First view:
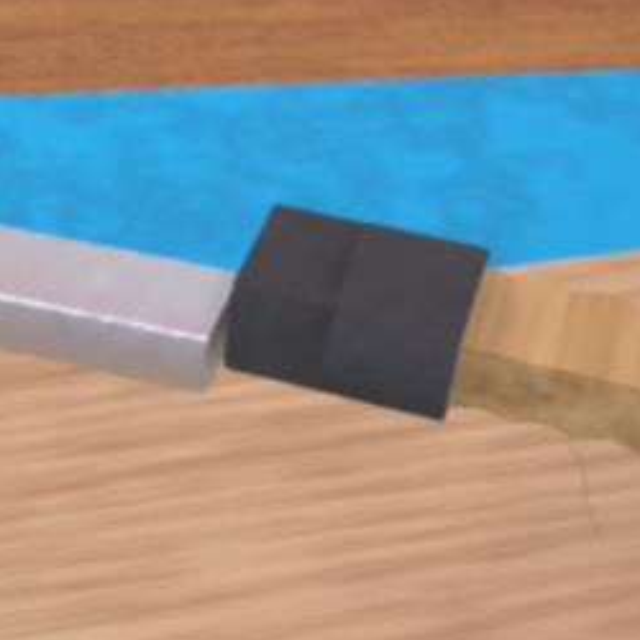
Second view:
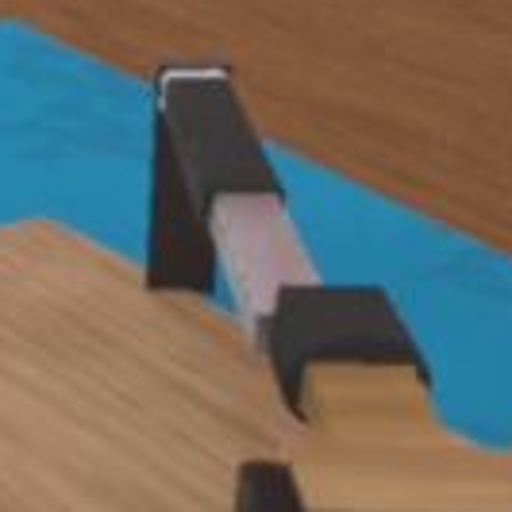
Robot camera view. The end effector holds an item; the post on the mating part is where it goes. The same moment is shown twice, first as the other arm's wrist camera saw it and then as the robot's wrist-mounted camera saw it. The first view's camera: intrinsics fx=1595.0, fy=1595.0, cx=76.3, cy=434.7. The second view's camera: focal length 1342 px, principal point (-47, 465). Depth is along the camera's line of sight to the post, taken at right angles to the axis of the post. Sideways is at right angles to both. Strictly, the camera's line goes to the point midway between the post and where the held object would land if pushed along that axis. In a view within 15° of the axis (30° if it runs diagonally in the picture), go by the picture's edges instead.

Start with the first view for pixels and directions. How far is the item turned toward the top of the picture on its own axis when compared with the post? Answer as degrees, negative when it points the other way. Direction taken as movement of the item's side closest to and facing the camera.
2
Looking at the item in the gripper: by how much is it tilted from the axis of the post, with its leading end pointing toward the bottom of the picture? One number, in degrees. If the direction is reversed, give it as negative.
-2
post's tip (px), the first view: (223, 333)
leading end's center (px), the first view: (249, 284)
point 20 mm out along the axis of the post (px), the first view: (391, 368)
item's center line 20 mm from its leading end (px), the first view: (417, 323)
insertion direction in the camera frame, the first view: [-0.94, -0.22, 0.28]
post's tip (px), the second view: (295, 334)
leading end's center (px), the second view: (325, 316)
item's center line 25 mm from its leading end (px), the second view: (355, 385)
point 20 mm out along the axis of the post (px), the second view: (316, 384)
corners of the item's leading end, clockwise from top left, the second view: (277, 283), (384, 284), (372, 348), (268, 346)
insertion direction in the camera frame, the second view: [0.04, -0.51, 0.86]
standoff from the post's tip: 1.5 mm
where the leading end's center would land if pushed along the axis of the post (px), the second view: (323, 312)
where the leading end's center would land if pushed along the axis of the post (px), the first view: (236, 281)
